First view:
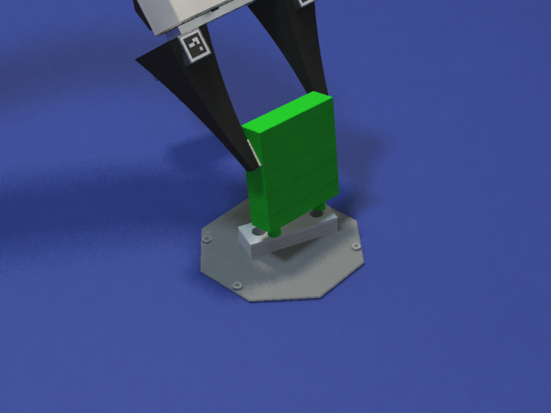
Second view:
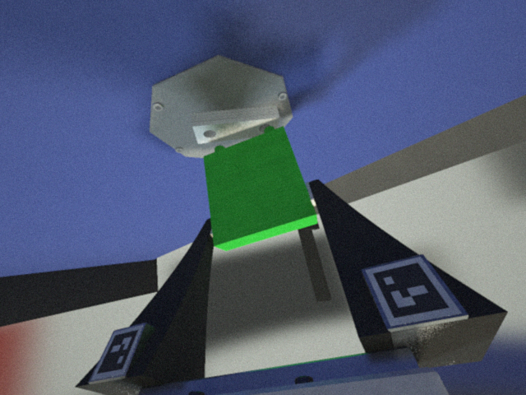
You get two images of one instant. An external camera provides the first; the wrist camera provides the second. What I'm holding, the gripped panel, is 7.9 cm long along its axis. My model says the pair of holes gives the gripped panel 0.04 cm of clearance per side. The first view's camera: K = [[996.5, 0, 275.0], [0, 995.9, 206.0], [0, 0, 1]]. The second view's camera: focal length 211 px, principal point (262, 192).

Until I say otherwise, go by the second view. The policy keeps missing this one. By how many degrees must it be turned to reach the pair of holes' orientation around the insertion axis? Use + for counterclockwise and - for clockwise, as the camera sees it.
-20°

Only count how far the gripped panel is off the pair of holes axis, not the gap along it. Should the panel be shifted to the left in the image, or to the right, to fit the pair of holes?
It should be shifted to the left.

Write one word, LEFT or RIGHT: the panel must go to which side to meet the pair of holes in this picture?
LEFT

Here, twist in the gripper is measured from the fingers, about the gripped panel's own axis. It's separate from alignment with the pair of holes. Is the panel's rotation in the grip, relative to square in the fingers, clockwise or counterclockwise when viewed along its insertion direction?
Clockwise

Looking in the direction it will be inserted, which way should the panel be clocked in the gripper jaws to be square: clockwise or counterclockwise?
Counterclockwise

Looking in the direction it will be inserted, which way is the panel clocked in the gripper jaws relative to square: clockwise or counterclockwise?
Clockwise

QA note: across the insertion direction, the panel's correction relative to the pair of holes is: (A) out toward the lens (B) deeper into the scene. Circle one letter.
A

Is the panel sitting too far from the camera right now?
Yes

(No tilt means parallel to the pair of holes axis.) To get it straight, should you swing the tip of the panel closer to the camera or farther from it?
closer

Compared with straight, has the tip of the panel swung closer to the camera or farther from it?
farther

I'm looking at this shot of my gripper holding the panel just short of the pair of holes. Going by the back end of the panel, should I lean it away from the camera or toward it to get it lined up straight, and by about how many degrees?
Away from the camera, 8°
